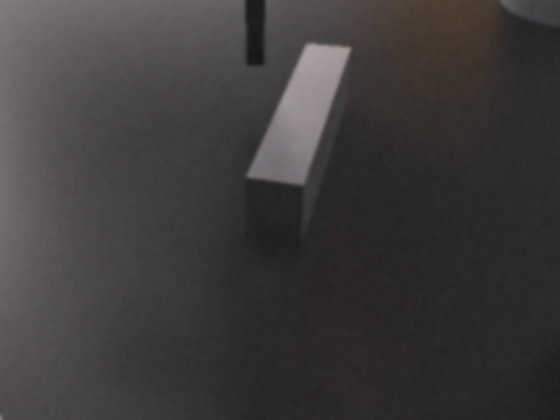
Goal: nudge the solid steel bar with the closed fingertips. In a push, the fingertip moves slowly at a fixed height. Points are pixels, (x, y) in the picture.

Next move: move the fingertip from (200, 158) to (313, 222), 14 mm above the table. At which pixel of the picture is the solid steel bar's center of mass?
(304, 131)

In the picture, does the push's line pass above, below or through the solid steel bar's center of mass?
Below it

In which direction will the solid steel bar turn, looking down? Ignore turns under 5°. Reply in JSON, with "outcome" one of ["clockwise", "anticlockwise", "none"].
{"outcome": "anticlockwise"}
